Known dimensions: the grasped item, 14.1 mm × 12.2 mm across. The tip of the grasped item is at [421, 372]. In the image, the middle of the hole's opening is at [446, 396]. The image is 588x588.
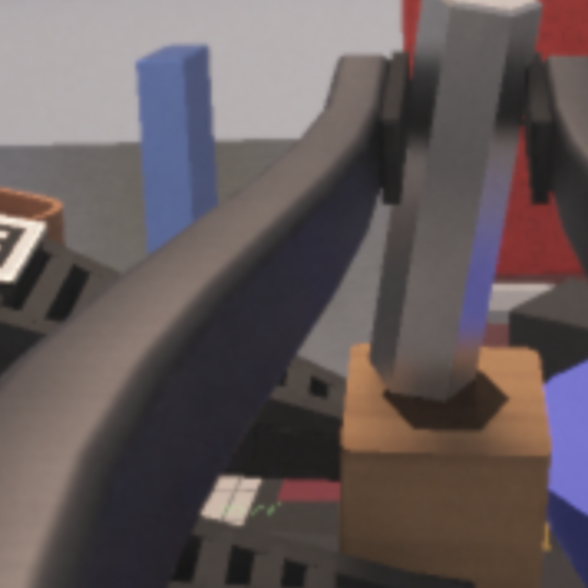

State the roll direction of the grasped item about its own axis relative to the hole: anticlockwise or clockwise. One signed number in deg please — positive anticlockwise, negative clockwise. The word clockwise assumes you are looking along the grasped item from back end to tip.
-4
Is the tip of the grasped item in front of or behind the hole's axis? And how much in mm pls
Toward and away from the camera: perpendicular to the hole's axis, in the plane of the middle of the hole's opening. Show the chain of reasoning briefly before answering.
Tip at [421, 372], hole at [446, 396]
Gap along the axis ≈ 0.8 mm
Pushed straight in, it lands at [420, 378]
Its miss has a component of 17.0 px away from the viewer
Scale that way ≈ 4.54 px/mm
Offset = 17.0 / 4.54 = 3.7 mm
=> Behind, 3.7 mm
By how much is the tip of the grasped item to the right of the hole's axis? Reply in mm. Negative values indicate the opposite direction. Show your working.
Tip at [421, 372], hole at [446, 396]
Gap along the axis ≈ 0.8 mm
Pushed straight in, it lands at [420, 378]
Its miss has a component of 26.1 px to the left
Scale that way ≈ 7.83 px/mm
Offset = 26.1 / 7.83 = 3.3 mm
=> -3.3
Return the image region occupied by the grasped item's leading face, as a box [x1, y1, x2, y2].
[375, 346, 467, 400]
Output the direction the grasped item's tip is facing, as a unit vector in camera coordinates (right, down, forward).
[-0.15, 0.94, 0.31]
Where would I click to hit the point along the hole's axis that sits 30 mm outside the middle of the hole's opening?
[458, 180]
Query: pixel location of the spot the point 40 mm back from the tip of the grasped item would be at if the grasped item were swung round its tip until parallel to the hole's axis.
[436, 83]
